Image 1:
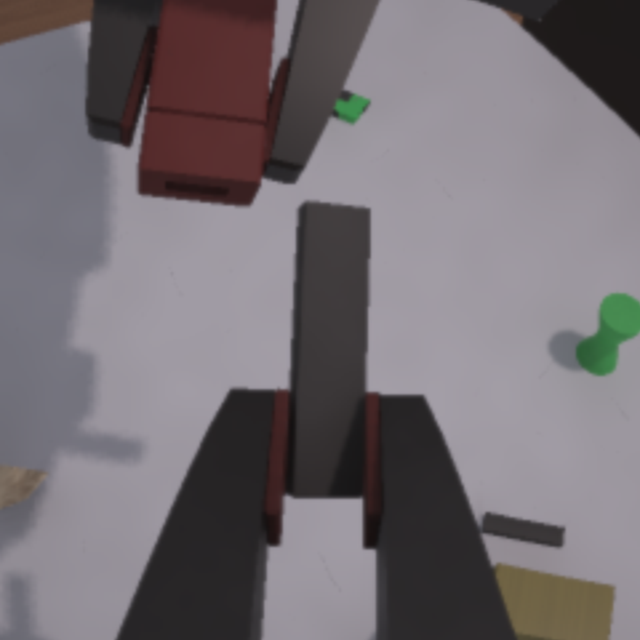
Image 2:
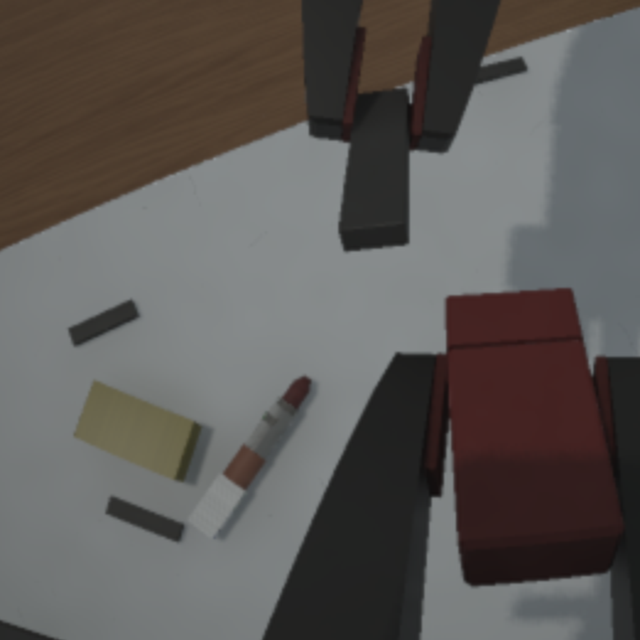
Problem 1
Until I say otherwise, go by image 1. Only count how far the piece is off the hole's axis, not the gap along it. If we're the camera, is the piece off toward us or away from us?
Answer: toward us
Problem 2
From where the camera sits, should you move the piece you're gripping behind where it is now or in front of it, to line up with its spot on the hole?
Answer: Behind
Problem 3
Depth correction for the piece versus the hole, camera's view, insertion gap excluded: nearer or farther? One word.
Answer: farther
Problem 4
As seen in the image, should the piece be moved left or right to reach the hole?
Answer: Left
